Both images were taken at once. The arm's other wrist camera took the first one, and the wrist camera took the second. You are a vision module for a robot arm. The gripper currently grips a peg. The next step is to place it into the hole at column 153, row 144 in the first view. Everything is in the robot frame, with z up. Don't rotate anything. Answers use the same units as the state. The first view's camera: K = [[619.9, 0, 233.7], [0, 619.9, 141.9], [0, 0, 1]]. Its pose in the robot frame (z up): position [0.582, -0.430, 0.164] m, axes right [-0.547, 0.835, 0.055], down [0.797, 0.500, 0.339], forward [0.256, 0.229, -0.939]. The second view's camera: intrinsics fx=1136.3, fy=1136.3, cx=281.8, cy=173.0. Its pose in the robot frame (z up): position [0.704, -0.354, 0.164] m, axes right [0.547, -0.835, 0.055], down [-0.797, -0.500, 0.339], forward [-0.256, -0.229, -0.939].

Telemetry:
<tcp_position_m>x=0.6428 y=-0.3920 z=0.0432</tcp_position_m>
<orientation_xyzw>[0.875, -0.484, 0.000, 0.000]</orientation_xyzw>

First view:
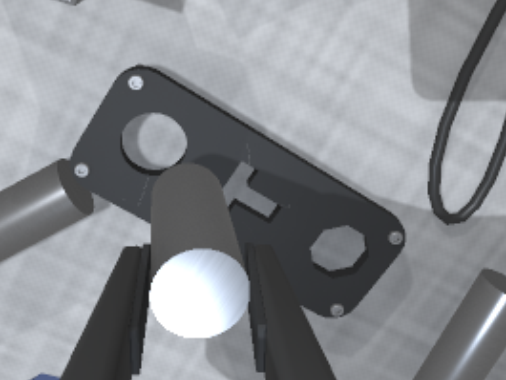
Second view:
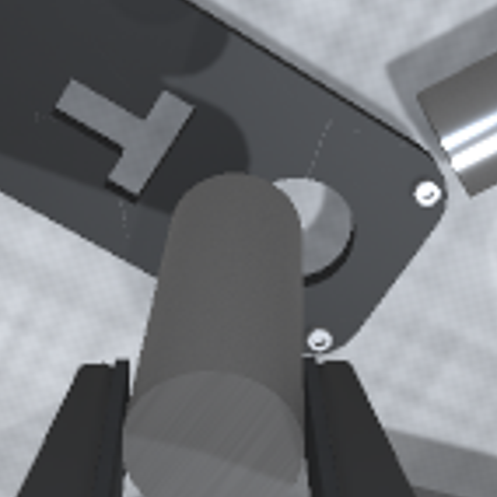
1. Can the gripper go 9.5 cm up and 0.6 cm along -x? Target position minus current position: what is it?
x=-0.0060 y=0.0000 z=0.0950
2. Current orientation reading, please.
[0.875, -0.484, 0.000, 0.000]
